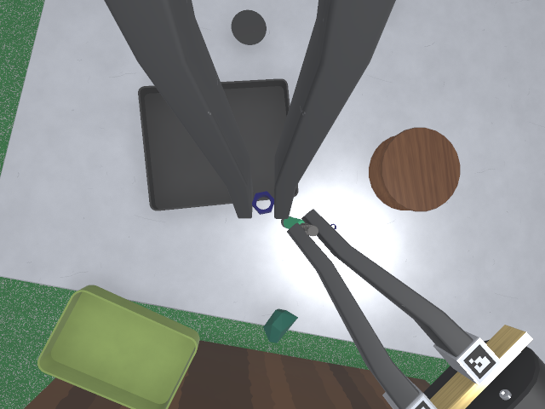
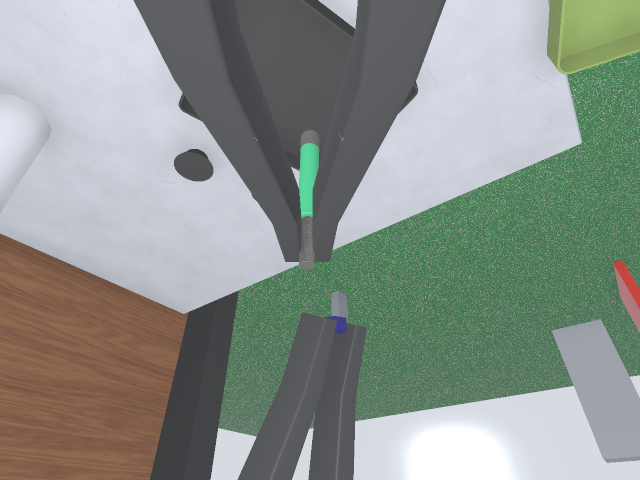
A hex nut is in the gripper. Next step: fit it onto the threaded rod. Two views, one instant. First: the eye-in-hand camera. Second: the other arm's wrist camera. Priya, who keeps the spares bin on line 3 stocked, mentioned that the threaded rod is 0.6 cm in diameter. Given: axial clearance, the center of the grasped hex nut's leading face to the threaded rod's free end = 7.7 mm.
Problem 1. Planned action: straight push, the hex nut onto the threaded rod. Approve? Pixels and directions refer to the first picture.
No. Tilt the hex nut's back end 8° right and 11° toward the bottom of the picture, pivoting on its leading end. Shift the hex nut 26.6 mm right and 14.1 mm toward the bottom of the picture. Then push it straight on.
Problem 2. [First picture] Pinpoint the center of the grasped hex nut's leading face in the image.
[263, 204]
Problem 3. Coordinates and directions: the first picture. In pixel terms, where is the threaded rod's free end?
[313, 231]
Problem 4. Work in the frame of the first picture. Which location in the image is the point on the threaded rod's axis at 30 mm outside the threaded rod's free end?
[331, 237]
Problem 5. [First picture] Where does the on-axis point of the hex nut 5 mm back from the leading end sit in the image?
[263, 202]
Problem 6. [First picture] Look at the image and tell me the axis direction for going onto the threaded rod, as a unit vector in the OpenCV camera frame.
[-0.13, -0.01, 0.99]
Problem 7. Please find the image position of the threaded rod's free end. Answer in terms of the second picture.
[306, 265]
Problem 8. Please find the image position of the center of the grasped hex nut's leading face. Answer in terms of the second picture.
[334, 319]
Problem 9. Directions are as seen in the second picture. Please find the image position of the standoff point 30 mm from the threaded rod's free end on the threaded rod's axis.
[304, 342]
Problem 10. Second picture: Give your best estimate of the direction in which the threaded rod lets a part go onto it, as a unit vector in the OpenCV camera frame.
[0.00, -0.78, 0.62]
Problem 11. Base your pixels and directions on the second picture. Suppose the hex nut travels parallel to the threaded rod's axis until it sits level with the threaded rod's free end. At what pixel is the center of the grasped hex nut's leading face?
[334, 302]
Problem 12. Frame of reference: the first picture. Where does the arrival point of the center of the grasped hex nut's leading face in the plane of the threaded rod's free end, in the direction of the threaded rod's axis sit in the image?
[262, 203]
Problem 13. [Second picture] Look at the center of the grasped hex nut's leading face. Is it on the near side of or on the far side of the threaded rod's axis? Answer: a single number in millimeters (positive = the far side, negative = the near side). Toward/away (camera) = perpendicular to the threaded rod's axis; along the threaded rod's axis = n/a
28.0
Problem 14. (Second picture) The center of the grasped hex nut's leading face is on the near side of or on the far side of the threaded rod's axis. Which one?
Far side
